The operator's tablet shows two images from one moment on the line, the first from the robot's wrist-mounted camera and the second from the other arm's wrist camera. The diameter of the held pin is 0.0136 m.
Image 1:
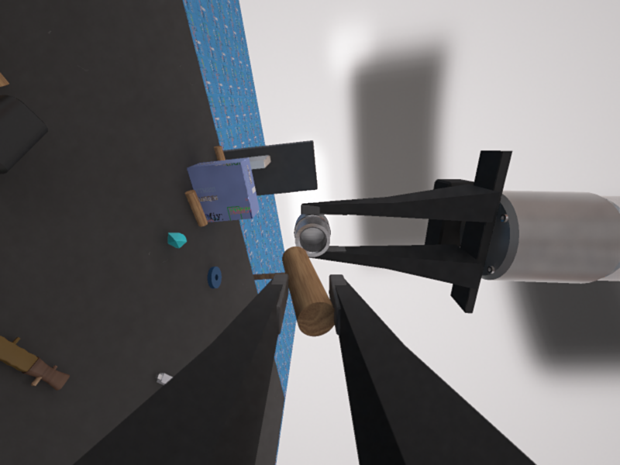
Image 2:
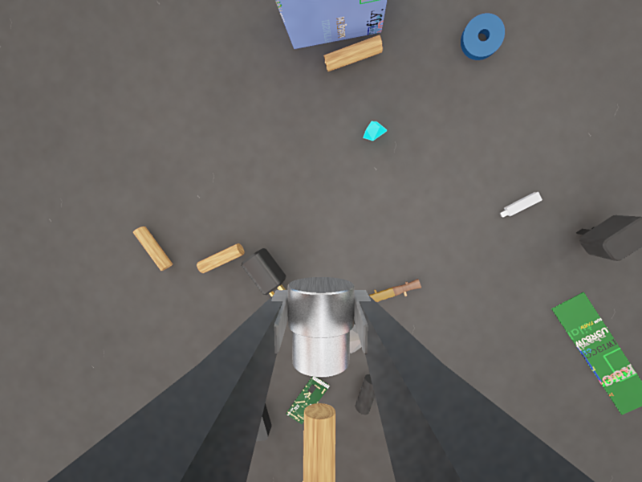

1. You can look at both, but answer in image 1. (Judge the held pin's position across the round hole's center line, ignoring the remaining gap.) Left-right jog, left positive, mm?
-10 mm
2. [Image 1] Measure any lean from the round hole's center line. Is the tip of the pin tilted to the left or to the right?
The tip is tilted to the left.
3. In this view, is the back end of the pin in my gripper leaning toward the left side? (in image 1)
No
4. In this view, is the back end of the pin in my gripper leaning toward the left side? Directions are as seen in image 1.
No
